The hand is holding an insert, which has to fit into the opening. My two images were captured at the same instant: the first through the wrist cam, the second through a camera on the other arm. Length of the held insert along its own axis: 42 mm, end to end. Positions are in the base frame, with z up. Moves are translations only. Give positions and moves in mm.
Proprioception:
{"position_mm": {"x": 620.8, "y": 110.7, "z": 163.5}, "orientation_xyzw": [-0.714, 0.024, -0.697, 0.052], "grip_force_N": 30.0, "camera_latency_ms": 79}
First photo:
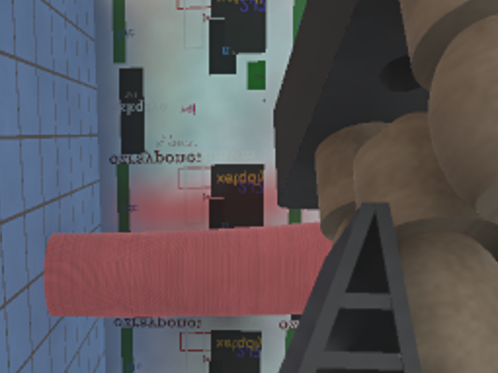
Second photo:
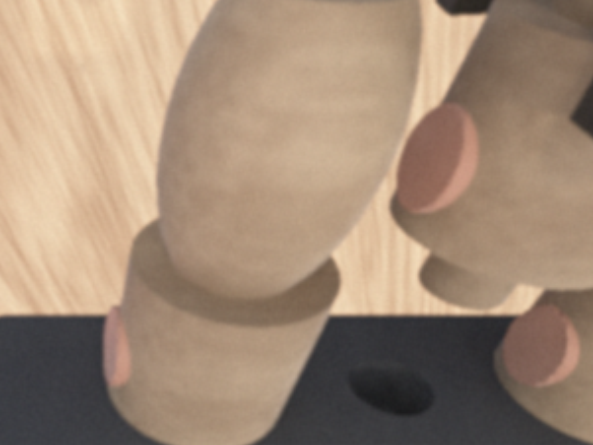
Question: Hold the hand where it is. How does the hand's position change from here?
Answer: {"x": 0.0, "y": 0.0, "z": 0.0}
